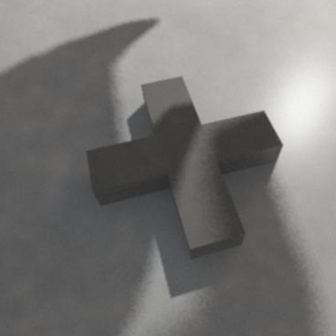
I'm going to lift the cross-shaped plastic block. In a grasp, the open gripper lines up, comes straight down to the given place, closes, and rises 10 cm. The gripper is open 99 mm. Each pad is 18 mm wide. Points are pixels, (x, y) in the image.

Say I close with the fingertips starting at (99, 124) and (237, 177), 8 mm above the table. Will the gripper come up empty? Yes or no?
No
